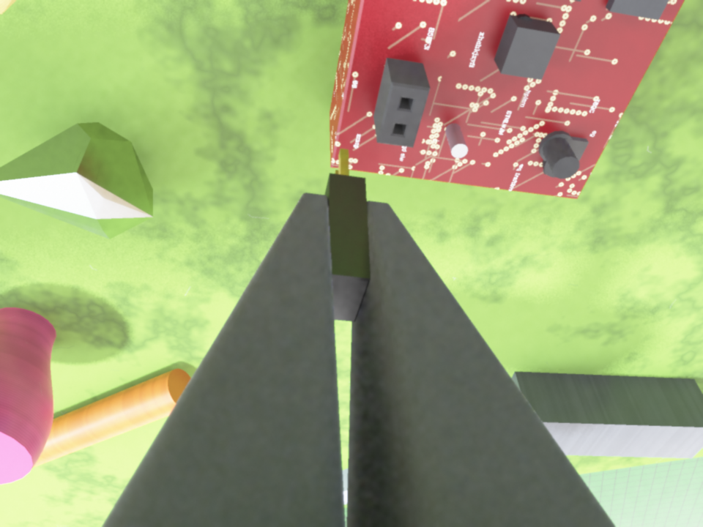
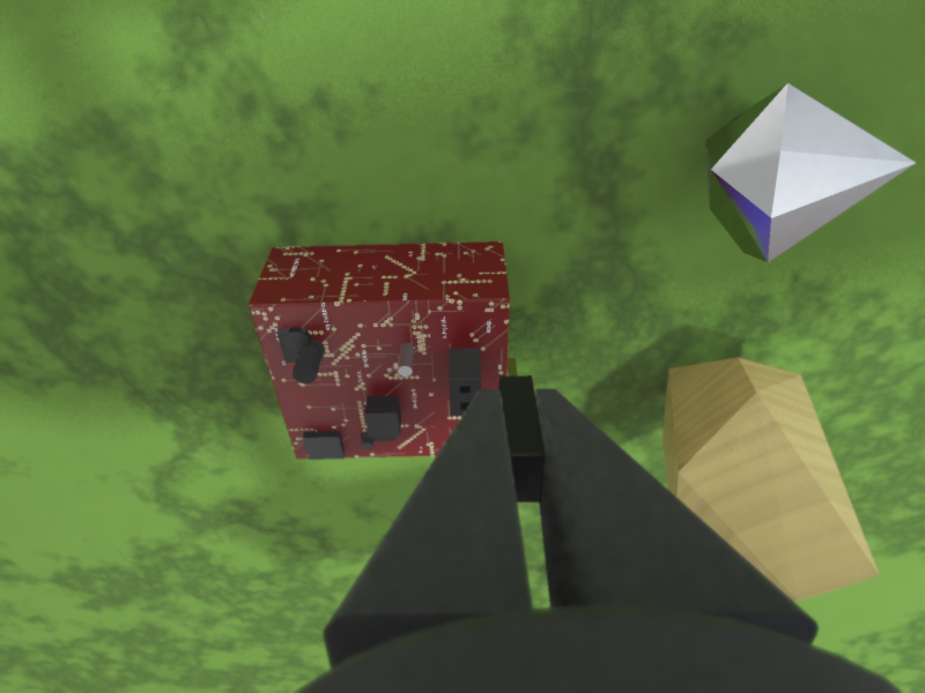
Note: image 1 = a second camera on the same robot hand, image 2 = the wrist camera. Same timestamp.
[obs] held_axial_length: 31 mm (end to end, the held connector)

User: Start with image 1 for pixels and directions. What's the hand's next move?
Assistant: Tilt the held connector's back end 8 degrees nearer to the camera, pivoting on its tip. Shift the held connector 11.9 mm to the right and 6.5 mm nearer to the camera. Then push it straight in.
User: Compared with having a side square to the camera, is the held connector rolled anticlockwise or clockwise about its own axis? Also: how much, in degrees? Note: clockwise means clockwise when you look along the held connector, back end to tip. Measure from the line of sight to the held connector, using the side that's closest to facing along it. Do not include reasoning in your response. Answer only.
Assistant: clockwise, 11 degrees
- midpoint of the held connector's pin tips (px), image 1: [341, 162]
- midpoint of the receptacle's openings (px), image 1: [402, 117]
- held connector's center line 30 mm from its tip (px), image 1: [342, 296]
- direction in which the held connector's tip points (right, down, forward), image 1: [-0.02, -0.77, 0.63]
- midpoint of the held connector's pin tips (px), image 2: [510, 371]
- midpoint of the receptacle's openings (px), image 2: [465, 398]
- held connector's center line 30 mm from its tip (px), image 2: [524, 476]
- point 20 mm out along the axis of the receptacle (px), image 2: [467, 472]
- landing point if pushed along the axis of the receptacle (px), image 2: [510, 365]
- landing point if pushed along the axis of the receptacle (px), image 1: [340, 157]
